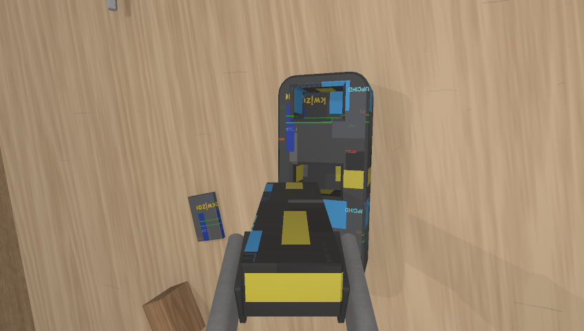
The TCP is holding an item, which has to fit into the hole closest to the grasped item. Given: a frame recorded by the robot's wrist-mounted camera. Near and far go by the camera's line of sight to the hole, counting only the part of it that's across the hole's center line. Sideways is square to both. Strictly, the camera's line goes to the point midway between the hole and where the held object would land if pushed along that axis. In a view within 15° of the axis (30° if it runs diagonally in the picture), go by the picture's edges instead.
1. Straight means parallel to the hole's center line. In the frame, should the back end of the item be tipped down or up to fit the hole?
up
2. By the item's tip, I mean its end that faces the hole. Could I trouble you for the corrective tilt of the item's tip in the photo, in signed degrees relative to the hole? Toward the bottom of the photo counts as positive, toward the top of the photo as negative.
+15.6°
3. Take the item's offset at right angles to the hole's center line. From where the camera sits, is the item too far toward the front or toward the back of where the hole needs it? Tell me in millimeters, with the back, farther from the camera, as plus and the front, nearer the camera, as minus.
+12.7 mm
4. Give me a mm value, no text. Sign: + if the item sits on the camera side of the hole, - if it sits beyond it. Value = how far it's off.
-12.7
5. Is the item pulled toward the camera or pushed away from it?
pushed
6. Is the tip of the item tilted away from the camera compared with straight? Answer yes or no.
yes
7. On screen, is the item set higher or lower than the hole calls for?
lower
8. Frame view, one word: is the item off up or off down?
down
